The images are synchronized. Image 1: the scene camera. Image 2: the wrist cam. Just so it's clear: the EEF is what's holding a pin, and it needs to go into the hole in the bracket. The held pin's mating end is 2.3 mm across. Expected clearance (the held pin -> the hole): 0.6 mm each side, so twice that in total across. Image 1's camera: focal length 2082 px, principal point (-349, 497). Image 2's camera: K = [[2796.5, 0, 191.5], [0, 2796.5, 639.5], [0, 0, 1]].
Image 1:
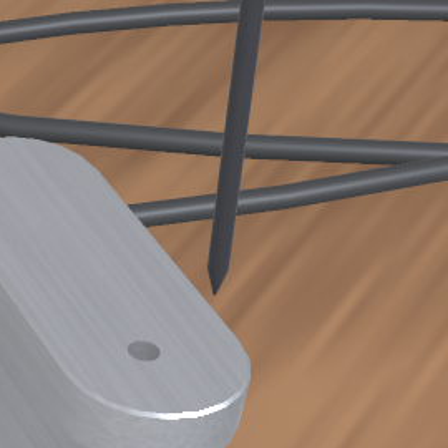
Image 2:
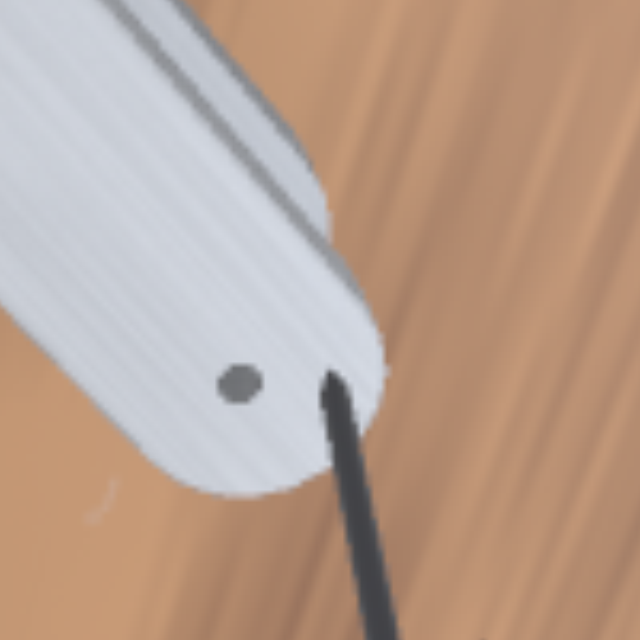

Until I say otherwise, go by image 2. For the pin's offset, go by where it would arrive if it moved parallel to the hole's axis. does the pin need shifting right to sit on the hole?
no
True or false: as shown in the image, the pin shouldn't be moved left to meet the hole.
False
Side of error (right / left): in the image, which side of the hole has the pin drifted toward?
Right
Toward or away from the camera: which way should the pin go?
Away from the camera
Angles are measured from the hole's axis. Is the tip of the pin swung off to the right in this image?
Yes.
